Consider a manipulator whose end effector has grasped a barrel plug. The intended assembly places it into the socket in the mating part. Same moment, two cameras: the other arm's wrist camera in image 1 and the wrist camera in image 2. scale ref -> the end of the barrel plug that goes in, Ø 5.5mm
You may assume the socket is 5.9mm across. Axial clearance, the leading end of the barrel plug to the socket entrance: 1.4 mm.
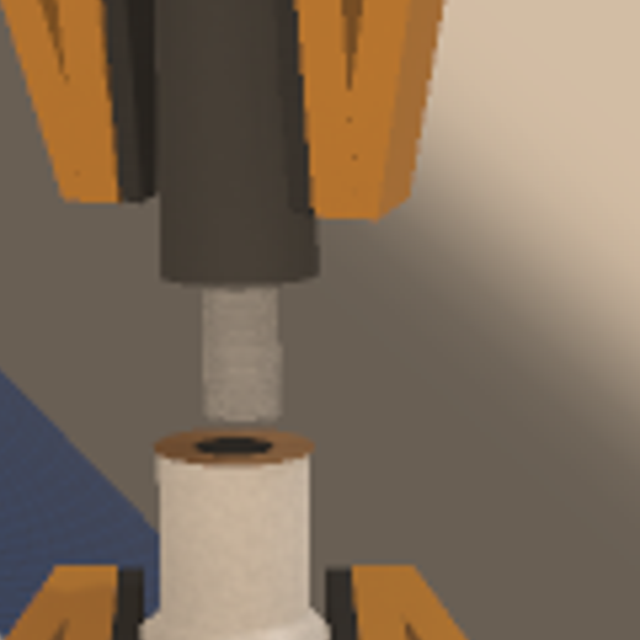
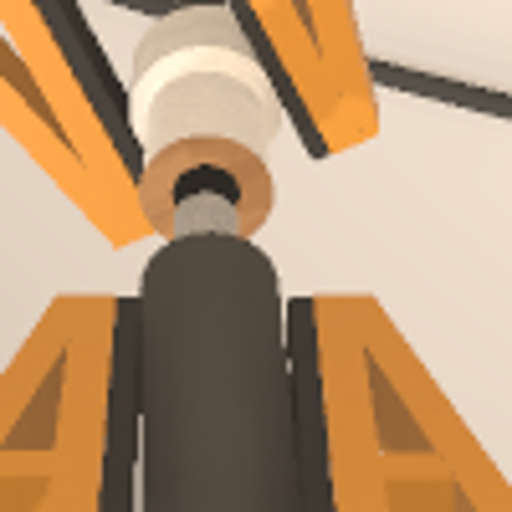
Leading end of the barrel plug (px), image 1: (242, 424)
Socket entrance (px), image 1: (233, 446)
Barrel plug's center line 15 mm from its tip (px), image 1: (238, 221)
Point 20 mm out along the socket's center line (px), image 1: (231, 174)
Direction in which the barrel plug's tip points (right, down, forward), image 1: [0.02, 0.99, 0.10]
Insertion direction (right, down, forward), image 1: [0.01, 0.99, 0.14]
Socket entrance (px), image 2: (206, 193)
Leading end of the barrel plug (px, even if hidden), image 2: (205, 213)
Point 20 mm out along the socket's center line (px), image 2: (207, 328)
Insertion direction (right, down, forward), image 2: [0.06, -0.44, 0.90]
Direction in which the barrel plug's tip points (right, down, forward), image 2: [0.03, -0.46, 0.89]
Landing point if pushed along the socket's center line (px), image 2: (205, 205)
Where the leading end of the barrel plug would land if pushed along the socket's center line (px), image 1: (242, 443)
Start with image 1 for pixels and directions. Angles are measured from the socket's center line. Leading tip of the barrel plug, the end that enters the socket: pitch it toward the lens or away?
Away
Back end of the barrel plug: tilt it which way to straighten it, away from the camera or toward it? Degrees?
Toward the camera, 2°
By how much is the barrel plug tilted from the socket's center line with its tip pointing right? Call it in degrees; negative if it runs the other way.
+1
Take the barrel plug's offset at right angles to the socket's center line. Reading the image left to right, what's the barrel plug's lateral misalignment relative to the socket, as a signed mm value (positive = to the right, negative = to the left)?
+0.6 mm
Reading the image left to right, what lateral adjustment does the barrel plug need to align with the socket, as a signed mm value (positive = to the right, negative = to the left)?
-0.6 mm
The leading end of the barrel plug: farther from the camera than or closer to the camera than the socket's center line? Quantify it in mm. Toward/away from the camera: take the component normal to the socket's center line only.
1.0 mm farther
